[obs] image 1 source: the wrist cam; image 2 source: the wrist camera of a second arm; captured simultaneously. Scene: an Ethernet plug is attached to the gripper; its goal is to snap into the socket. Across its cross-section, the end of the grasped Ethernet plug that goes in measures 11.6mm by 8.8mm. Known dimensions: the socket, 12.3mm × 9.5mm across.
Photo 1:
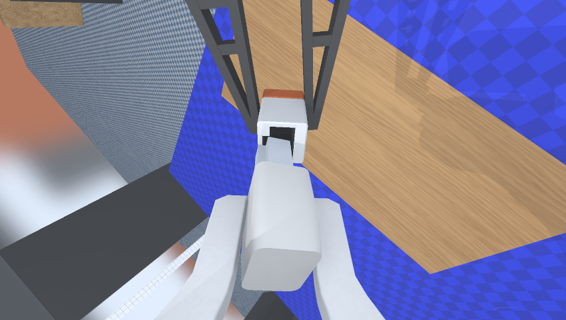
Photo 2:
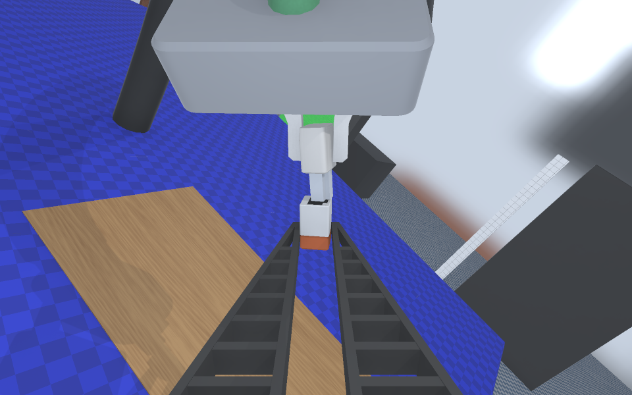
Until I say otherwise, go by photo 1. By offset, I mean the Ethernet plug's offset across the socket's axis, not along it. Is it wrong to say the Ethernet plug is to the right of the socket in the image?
Yes
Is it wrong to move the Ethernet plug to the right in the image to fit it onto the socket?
No
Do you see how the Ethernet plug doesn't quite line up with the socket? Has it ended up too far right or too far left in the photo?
It's ended up too far left.
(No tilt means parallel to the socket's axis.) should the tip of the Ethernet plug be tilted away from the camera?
no
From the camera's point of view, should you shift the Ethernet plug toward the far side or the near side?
The near side
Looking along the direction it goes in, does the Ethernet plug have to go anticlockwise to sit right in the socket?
Yes
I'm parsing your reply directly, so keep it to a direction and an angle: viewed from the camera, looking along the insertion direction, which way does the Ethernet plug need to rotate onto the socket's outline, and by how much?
counterclockwise 13°
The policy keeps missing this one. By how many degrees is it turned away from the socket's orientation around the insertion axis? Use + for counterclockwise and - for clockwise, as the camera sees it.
-13°
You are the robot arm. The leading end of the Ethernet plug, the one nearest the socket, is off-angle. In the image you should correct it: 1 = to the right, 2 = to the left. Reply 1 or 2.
1
